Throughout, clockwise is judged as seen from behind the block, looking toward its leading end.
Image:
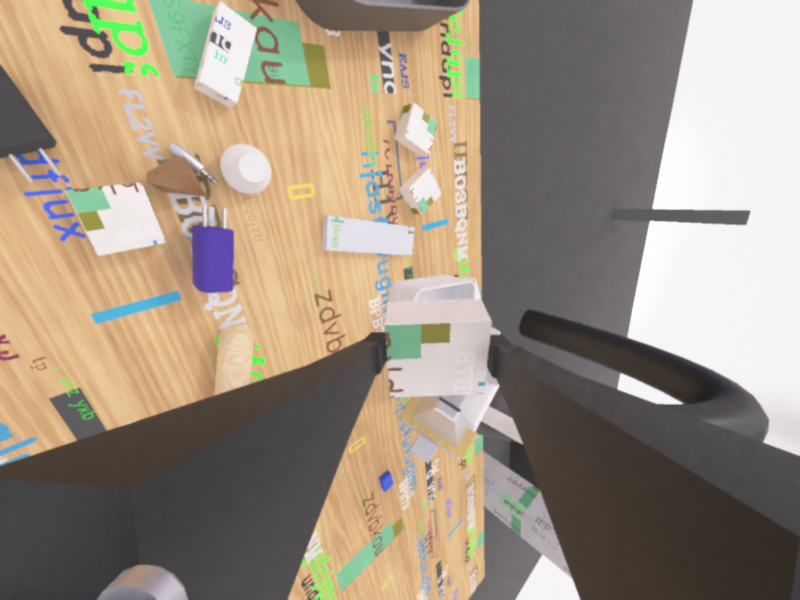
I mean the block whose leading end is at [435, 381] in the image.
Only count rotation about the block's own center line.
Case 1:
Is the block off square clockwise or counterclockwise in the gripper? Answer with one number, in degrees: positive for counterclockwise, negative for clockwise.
6
